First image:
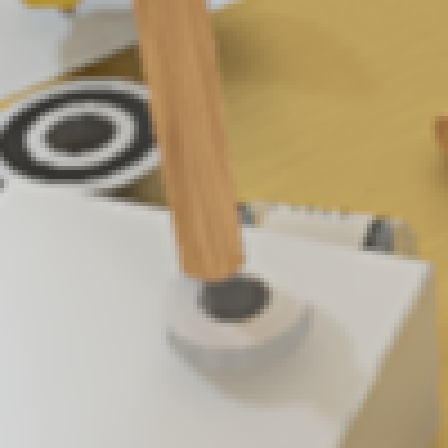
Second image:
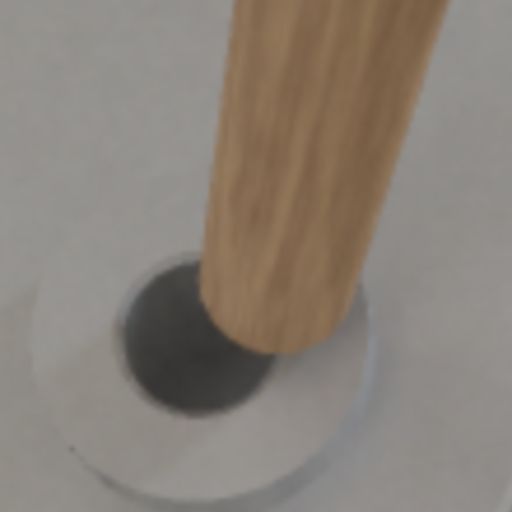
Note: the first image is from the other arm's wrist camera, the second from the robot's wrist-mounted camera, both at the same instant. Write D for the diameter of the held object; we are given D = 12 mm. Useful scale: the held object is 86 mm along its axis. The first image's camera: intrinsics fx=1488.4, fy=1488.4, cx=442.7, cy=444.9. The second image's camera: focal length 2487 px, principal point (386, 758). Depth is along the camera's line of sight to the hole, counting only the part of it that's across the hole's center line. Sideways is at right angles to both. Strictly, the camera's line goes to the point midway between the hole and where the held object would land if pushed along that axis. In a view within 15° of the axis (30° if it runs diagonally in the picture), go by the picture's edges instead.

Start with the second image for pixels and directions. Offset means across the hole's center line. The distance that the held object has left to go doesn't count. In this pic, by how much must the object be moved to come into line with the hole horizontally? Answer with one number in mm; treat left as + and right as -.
+7 mm
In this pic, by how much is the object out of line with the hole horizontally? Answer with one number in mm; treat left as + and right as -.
-7 mm
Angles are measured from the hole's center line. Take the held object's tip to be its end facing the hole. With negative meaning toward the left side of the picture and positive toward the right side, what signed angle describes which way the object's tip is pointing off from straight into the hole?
-10°
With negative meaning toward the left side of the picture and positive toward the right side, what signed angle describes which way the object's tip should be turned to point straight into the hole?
+10°
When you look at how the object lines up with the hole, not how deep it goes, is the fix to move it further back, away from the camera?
No
